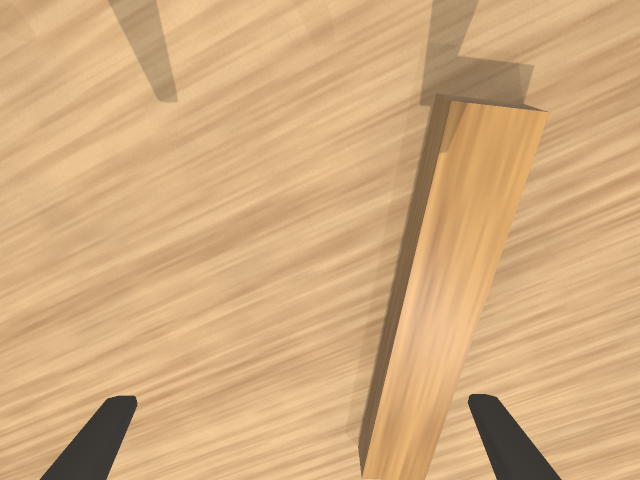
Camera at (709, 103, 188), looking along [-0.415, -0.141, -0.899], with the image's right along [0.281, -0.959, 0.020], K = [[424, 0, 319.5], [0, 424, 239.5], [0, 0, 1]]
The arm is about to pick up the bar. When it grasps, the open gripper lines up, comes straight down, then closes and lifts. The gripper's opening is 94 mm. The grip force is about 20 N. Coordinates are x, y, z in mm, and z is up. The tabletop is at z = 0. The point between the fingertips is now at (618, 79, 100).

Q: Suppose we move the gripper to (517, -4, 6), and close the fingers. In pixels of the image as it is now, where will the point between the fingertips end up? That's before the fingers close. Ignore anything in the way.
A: (393, 423)

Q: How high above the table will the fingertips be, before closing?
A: 6 mm

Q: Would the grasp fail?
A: No

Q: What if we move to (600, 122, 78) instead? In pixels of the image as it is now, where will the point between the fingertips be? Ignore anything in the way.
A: (167, 362)

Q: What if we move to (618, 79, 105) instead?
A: (303, 416)

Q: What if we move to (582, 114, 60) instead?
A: (195, 368)

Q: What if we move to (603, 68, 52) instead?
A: (322, 340)
